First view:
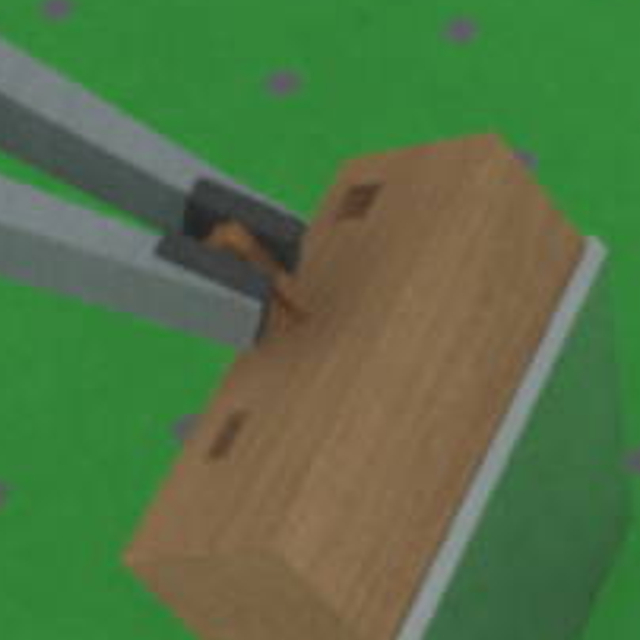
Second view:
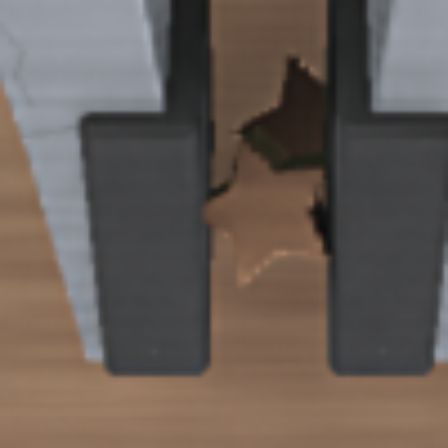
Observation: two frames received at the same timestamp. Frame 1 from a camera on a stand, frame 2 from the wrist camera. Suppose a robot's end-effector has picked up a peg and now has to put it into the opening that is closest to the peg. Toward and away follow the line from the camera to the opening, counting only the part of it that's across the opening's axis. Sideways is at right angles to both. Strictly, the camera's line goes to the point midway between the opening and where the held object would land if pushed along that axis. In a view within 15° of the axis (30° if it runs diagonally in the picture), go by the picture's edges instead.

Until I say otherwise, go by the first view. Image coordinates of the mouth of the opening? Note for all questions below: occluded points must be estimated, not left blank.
[294, 315]
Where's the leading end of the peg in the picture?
[295, 315]
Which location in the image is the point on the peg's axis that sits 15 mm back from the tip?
[247, 266]
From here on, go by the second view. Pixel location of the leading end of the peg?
[279, 189]
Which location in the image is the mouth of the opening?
[314, 131]
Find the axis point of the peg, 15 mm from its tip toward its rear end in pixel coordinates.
[270, 202]
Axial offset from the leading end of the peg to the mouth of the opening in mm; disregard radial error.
2 mm
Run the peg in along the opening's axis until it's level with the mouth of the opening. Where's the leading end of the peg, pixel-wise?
[279, 187]
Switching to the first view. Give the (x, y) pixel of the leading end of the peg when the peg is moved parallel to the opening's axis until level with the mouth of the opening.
[302, 322]
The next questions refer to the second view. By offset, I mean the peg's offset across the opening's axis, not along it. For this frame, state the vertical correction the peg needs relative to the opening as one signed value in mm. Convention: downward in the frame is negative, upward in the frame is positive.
+4 mm
